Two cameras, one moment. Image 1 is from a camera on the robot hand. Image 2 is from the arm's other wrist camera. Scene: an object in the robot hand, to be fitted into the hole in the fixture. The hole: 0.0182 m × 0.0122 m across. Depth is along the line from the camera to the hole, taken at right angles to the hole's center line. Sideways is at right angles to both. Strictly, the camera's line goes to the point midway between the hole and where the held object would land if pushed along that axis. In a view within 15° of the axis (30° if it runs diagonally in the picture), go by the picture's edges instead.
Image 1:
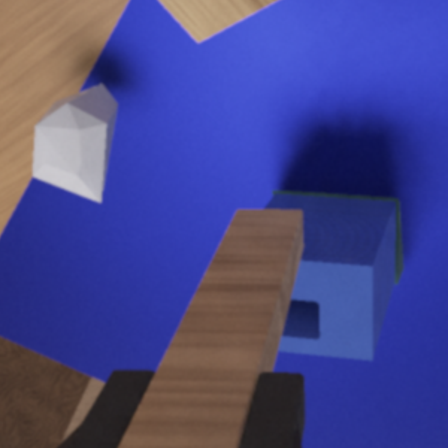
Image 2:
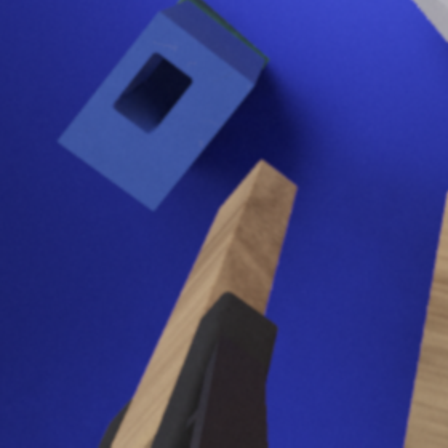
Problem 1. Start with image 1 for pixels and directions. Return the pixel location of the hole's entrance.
(288, 318)
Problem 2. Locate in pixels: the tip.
(270, 227)
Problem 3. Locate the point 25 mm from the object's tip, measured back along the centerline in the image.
(253, 274)
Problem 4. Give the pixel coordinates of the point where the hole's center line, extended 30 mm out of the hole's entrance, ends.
(255, 382)
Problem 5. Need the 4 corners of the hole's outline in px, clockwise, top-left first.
(257, 296), (319, 301), (320, 339), (258, 334)
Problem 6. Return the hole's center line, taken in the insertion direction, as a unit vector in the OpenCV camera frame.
[0.17, -0.26, 0.95]
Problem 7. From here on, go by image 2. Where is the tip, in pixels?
(258, 197)
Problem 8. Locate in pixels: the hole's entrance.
(152, 93)
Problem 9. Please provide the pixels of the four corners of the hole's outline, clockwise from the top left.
(155, 50), (195, 80), (150, 136), (110, 106)
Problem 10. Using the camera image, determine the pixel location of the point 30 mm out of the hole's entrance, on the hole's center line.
(125, 118)
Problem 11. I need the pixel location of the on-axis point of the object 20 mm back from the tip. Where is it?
(244, 236)
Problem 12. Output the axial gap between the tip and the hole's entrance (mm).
15.2
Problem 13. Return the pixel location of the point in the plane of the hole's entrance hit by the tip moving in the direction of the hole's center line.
(262, 179)
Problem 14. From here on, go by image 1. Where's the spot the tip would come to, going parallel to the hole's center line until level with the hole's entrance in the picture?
(287, 204)
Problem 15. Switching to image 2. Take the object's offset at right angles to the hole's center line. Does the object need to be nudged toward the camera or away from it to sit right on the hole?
Toward it
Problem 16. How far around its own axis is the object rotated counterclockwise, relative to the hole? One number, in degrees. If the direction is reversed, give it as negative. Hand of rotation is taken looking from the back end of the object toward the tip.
0
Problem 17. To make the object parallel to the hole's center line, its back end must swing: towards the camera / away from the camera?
Towards
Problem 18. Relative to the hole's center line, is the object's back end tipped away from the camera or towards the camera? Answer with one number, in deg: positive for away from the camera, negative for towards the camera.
8
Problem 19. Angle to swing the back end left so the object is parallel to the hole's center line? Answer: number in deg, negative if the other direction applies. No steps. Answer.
-1
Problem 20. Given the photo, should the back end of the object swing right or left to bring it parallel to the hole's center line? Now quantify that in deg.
1° right
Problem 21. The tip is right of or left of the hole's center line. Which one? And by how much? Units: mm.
34.5 mm right
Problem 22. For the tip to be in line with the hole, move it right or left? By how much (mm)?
34.5 mm left
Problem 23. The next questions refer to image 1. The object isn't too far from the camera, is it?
No, it isn't.
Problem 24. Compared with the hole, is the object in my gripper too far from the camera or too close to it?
It's too close to the camera.
